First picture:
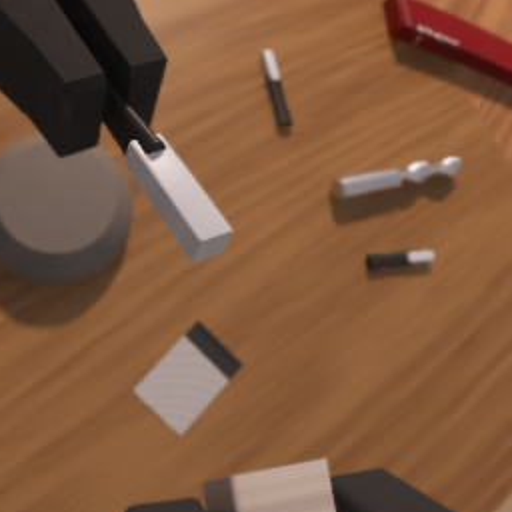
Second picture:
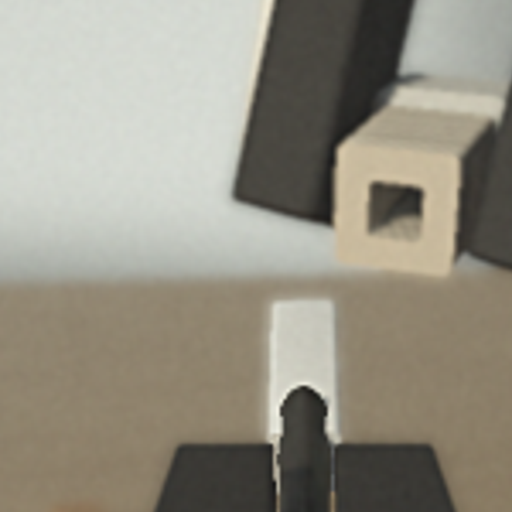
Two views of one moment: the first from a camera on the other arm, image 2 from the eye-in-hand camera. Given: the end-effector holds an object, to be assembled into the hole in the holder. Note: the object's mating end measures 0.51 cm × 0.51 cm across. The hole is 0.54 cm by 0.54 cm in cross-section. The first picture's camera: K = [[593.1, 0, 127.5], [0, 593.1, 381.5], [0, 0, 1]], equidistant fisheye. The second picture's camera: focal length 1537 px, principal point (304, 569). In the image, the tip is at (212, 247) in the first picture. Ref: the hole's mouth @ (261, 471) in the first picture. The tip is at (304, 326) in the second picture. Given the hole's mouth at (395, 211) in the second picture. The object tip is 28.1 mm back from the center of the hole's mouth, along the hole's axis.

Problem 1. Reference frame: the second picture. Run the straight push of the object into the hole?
Not yet. Swing the object's rear end 17° left and 10° toward the top of the picture, pivoting on its tip. Move the object 1.2 mm toward the top of the picture. Then push it straight in.
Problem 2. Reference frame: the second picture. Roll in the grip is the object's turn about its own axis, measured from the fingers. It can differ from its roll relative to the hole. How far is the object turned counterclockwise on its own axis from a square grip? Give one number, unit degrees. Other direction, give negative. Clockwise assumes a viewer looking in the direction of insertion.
1
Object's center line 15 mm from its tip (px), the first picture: (154, 165)
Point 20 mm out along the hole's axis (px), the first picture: (228, 304)
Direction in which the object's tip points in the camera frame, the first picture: [0.46, 0.83, -0.30]
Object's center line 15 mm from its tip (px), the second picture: (304, 436)
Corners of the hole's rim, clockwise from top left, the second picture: (368, 180), (424, 186), (421, 243), (366, 236)
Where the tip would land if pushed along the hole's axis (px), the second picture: (394, 224)
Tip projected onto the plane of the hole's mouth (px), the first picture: (257, 472)
